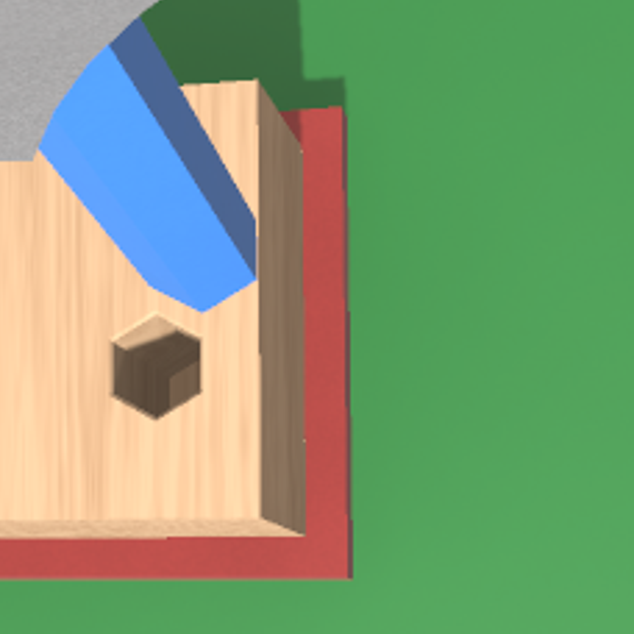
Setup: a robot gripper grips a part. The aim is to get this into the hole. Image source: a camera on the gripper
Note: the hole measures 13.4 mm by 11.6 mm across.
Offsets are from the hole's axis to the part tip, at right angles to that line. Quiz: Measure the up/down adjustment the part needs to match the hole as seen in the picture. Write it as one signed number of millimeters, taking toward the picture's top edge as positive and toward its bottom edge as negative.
-3.8 mm
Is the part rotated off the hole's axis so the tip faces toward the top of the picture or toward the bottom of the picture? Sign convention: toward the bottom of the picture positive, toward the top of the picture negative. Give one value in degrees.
+6
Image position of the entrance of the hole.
(155, 365)
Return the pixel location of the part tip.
(202, 253)
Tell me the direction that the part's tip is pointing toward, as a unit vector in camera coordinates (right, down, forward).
[0.30, 0.25, 0.92]
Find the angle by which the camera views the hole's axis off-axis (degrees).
16
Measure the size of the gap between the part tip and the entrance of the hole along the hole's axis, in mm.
47.8
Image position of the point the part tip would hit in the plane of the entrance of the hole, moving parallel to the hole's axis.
(283, 329)
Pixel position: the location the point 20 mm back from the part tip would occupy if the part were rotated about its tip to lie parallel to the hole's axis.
(157, 210)
